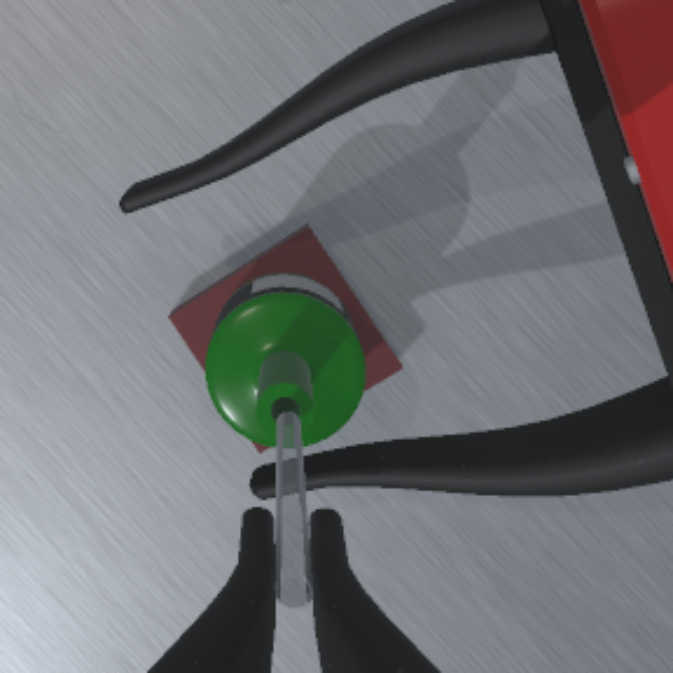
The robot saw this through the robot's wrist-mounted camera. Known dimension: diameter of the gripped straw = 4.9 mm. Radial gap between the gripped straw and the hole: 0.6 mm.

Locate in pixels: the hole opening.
(285, 411)
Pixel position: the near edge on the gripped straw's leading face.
(288, 411)
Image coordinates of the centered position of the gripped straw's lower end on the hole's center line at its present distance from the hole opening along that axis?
(285, 415)
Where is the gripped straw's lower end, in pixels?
(288, 423)
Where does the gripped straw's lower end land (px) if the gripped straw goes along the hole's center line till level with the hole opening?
(288, 418)
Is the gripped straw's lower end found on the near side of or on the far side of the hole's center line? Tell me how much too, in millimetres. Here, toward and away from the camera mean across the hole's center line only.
far side, 1.5 mm
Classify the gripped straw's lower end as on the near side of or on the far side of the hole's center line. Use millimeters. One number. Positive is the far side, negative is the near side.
1.5
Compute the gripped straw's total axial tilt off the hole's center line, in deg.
0°
